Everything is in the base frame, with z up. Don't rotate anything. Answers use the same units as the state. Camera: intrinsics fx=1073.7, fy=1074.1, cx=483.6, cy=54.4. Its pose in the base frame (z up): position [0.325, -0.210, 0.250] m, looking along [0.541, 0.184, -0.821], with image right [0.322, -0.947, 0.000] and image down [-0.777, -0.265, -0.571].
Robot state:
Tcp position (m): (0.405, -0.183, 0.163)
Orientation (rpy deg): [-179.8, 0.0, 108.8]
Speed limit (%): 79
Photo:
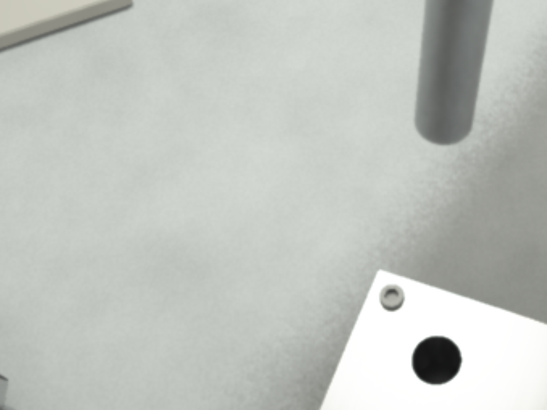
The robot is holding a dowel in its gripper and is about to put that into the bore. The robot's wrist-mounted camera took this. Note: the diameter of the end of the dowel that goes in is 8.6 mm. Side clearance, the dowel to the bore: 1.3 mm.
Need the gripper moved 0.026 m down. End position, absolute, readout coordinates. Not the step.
(0.405, -0.183, 0.137)
